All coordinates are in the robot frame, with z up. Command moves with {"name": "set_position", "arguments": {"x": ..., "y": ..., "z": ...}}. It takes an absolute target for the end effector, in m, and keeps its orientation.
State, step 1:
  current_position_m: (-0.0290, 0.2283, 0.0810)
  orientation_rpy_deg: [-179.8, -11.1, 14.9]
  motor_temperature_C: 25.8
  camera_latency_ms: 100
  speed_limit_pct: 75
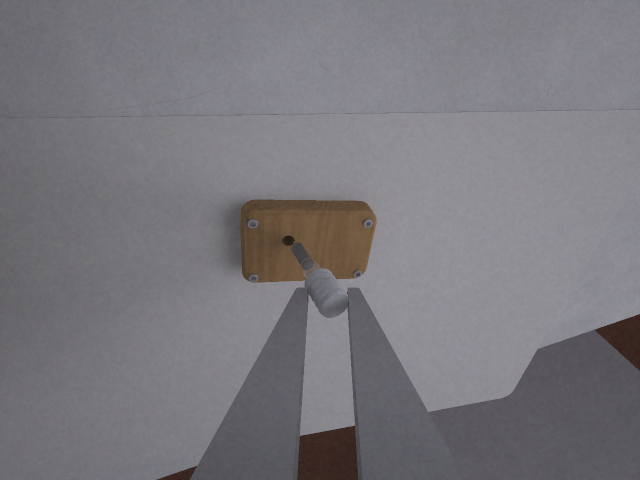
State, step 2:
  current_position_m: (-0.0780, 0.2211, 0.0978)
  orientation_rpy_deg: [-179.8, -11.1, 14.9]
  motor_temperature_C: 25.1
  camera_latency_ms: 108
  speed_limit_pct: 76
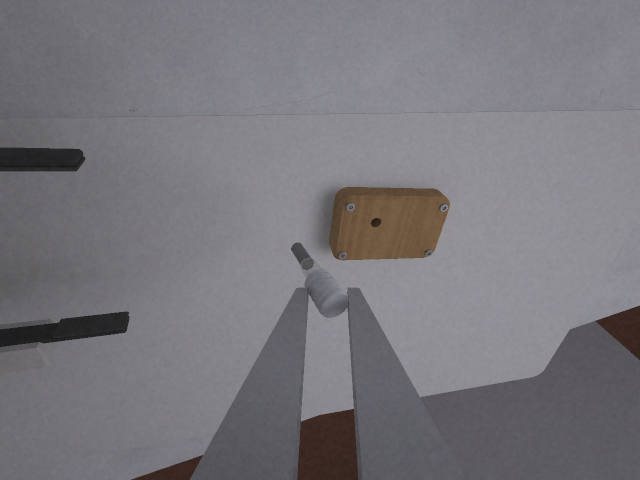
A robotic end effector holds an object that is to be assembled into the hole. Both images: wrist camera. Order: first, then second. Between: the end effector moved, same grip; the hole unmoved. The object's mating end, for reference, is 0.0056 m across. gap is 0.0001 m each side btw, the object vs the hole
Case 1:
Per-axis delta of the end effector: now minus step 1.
(-0.0490, -0.0072, 0.0168)
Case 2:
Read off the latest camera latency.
108 ms
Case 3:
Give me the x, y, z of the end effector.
(-0.0780, 0.2211, 0.0978)
